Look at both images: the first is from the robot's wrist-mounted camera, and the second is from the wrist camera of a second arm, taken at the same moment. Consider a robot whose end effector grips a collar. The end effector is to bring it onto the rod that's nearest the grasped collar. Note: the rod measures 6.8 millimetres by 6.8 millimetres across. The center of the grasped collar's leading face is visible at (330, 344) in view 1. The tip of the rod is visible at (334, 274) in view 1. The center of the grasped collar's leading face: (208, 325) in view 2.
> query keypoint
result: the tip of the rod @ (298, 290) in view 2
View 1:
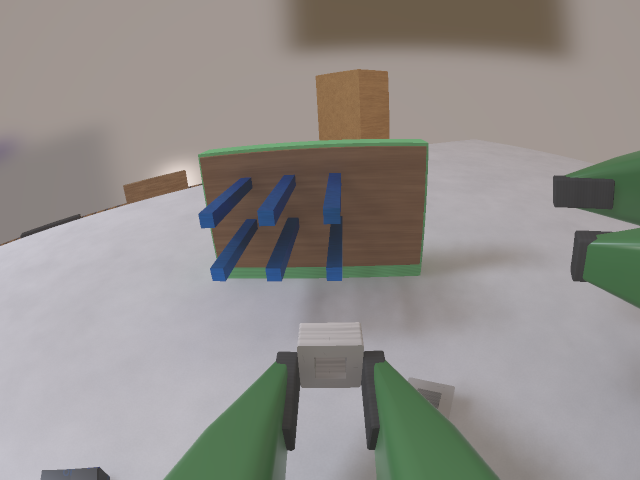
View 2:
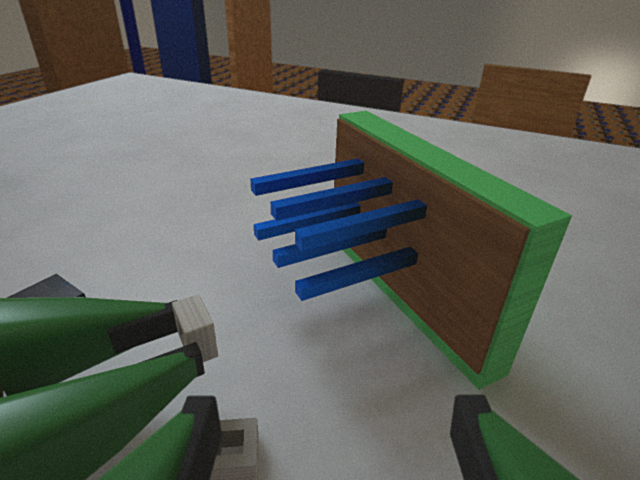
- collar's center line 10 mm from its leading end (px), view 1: (330, 365)
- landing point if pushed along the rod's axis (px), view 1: (334, 281)
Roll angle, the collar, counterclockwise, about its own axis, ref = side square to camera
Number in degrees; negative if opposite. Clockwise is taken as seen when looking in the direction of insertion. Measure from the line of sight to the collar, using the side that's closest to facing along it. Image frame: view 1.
0.0
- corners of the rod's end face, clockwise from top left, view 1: (326, 267), (341, 267), (342, 280), (326, 281)
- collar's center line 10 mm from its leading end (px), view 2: (184, 333)
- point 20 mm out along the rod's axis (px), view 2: (256, 304)
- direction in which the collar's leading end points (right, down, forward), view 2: [0.86, -0.26, 0.43]
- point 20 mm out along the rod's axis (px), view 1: (332, 300)
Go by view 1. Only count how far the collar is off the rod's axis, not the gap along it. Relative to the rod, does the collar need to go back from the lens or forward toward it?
Forward toward the lens, 3 mm.
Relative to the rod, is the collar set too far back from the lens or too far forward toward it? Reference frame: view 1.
Too far back from the lens, 3 mm.
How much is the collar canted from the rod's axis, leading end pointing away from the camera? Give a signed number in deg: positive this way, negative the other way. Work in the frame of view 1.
0.1
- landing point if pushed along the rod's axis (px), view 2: (298, 296)
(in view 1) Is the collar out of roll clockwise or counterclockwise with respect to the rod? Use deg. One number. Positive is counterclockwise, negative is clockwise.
-1.8
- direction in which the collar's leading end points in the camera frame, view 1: [0.02, -0.41, 0.91]
